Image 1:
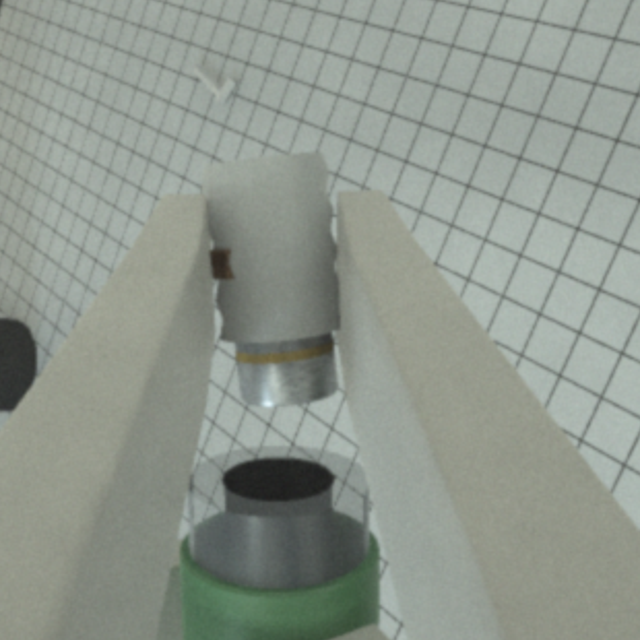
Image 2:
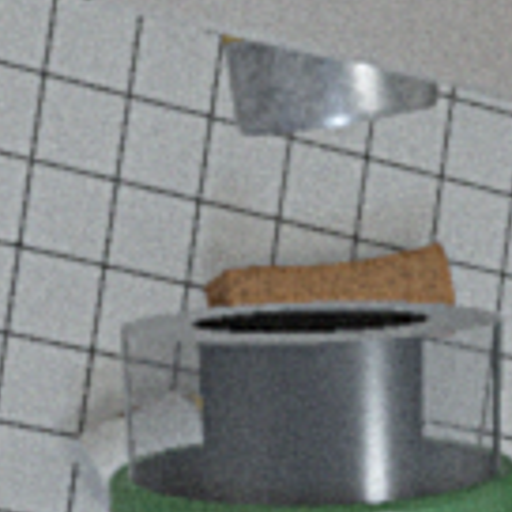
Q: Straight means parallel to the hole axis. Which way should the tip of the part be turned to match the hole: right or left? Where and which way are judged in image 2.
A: Left
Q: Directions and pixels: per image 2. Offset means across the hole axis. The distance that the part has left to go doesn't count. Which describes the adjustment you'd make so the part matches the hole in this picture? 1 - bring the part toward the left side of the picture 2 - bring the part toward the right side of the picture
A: 1
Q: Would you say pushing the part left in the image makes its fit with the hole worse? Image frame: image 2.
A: No
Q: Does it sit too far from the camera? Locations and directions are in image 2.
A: Yes.
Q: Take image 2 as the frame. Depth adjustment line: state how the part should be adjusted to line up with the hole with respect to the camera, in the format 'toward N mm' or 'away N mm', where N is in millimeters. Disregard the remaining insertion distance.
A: toward 1.0 mm
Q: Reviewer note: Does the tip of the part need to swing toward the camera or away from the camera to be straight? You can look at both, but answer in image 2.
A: The tip needs to swing 3° toward the camera.
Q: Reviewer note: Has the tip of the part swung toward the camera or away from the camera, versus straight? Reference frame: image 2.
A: The tip has swung 3° away from the camera.
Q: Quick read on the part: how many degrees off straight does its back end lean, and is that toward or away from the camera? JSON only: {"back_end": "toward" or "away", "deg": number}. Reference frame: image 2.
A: {"back_end": "toward", "deg": 3}
